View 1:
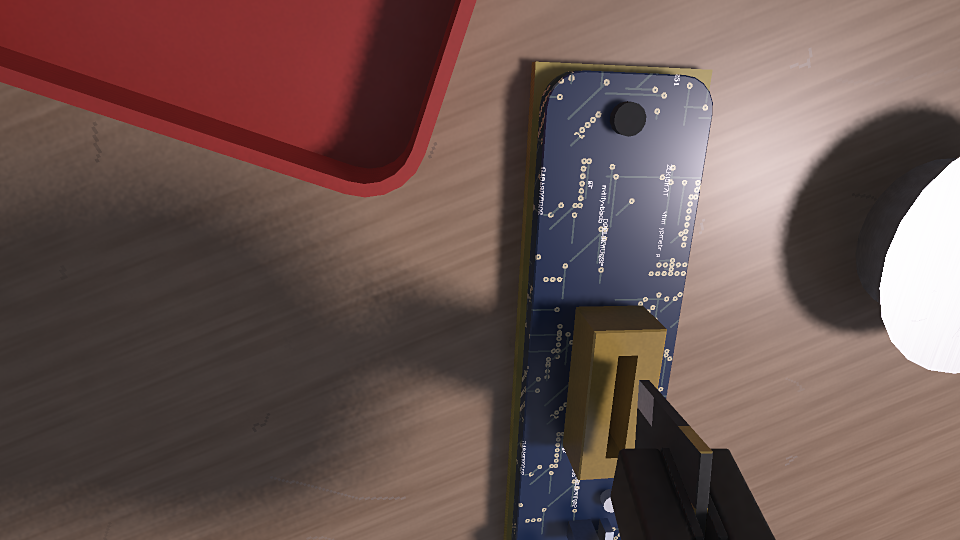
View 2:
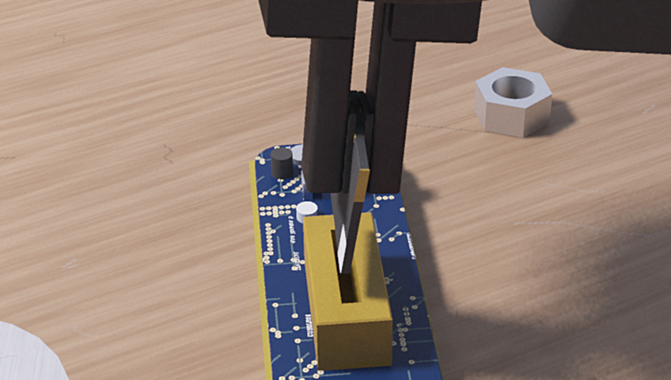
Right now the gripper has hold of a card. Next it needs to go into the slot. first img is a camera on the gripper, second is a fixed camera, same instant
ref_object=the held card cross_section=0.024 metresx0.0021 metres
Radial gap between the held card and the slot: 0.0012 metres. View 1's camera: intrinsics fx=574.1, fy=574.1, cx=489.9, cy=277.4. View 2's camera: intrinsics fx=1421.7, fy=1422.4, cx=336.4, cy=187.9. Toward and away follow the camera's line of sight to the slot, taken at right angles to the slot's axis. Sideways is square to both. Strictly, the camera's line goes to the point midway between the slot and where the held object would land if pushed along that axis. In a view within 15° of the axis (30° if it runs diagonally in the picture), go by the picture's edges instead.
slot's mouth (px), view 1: (621, 408)
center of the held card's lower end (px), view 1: (640, 433)
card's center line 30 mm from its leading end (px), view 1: (695, 516)
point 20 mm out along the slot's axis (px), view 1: (658, 465)
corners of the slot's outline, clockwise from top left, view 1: (618, 356), (638, 355), (623, 457), (605, 458)
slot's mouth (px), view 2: (345, 264)
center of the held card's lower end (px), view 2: (340, 233)
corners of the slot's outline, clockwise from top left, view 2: (330, 229), (349, 228), (361, 302), (341, 303)
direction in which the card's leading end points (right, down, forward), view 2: [-0.12, 0.70, 0.71]
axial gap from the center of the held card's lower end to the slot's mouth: 8.5 mm
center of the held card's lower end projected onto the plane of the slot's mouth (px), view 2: (340, 262)
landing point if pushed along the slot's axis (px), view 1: (625, 411)
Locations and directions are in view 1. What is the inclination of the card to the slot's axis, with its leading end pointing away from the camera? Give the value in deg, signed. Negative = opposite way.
12
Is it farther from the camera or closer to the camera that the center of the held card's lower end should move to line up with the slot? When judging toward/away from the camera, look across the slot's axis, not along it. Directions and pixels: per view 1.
closer
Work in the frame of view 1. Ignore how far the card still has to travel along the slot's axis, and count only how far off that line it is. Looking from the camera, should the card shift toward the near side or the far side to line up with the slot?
Near side
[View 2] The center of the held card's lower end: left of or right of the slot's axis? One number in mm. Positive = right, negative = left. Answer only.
-1.2
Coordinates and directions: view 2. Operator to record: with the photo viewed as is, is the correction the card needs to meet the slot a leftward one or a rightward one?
Rightward
